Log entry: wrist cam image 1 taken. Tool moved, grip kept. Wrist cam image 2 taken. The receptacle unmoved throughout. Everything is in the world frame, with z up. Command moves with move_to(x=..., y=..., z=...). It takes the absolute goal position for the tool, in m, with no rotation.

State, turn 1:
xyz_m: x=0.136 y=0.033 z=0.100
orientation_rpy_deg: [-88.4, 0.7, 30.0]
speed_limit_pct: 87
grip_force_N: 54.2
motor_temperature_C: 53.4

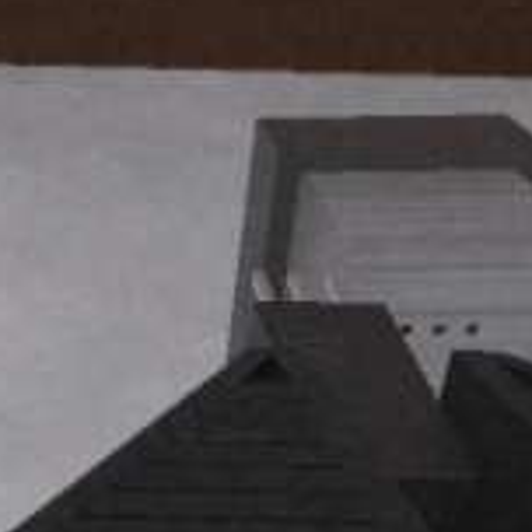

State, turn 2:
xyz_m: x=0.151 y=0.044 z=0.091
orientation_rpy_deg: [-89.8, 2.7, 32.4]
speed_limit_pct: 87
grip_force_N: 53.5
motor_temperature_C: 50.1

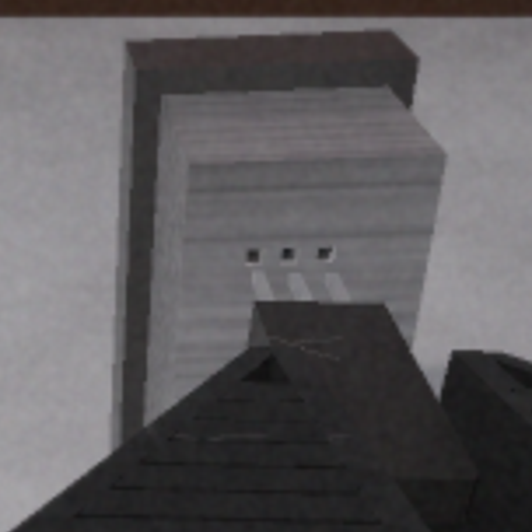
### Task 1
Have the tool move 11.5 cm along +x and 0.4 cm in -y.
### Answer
move_to(x=0.266, y=0.040, z=0.091)
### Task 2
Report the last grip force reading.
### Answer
53.5 N
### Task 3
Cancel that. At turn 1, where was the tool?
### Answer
x=0.136 y=0.033 z=0.100
